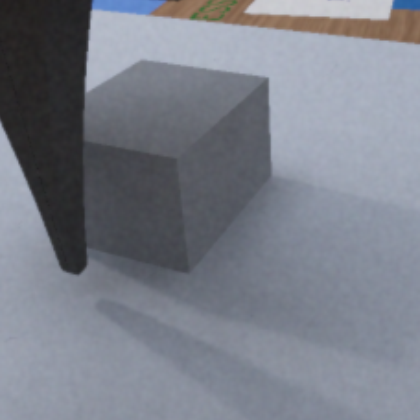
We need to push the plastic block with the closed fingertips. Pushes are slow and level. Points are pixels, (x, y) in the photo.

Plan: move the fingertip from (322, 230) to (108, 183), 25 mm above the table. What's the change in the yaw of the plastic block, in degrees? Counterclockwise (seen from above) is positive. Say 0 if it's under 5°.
-33
